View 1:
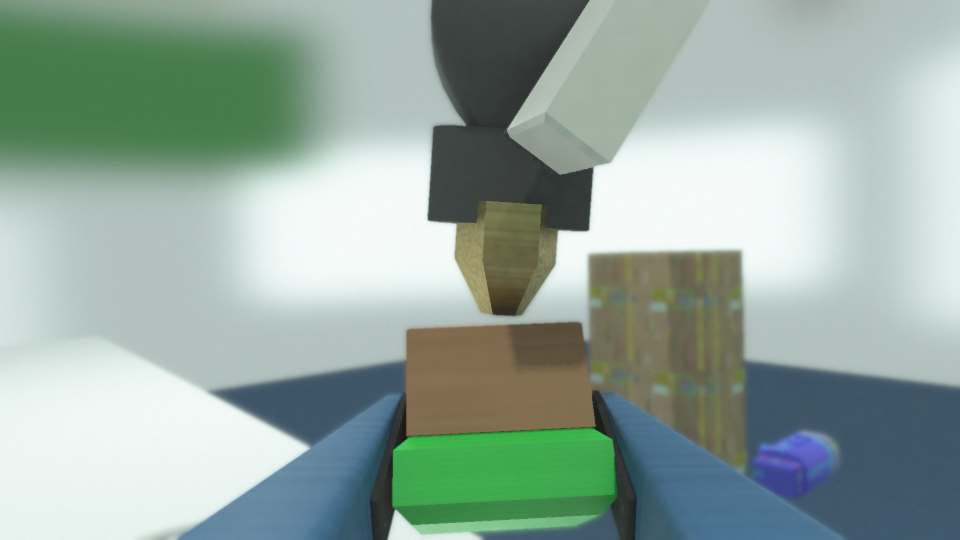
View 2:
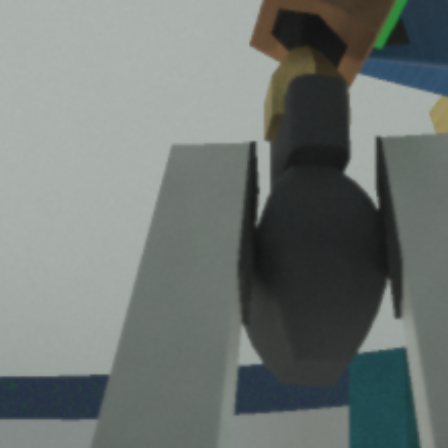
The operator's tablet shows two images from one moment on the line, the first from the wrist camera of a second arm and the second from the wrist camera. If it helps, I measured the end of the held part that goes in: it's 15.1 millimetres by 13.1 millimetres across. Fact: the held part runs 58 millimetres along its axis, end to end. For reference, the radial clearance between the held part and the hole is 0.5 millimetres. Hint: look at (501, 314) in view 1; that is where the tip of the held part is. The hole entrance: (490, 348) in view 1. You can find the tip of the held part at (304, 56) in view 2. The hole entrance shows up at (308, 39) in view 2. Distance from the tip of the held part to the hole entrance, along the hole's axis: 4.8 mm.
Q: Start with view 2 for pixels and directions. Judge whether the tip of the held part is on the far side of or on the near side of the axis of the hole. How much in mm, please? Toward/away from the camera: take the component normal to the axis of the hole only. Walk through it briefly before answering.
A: View 2: tip at (304, 56), hole at (308, 39)
View 1: tip at (501, 314), hole at (490, 348)
Let g be the gap along the axis, d the offset away from view 2's camera, and s the offset to the right in view 2
s ≈ 1.0 mm
In view 2 it looks 2.8 mm out along the axis: 0.82 g + 0.58 d = 2.8
In view 1 it looks 1.9 mm across the axis (right is positive): -1.0 d - 0.05 s = 1.9
Solving: g = 4.8 mm, d = -2.0 mm
Answer: near side, 2.0 mm

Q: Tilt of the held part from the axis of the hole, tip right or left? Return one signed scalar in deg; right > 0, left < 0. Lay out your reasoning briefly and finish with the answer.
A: Tip at (304, 56)
50 mm back along its center line: (312, 322)
If it were straight, that would be at (154, 287)
The difference has a component of 149.7 px right
At about 6.79 px/mm, that's 149.7 / 6.79 = 22.0 mm
Its rear end leans asin(22.0 / 50) = 26° that way, so its tip points left
Answer: -26

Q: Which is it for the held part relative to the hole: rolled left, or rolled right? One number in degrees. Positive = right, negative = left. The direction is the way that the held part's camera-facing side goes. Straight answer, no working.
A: -2

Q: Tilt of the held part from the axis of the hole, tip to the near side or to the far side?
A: far side
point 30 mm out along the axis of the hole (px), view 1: (479, 175)
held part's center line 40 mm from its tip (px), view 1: (520, 39)
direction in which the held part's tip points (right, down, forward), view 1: [-0.07, 1.00, 0.03]
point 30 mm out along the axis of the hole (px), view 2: (227, 165)
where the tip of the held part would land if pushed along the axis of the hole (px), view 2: (316, 37)
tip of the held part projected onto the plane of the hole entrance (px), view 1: (504, 345)
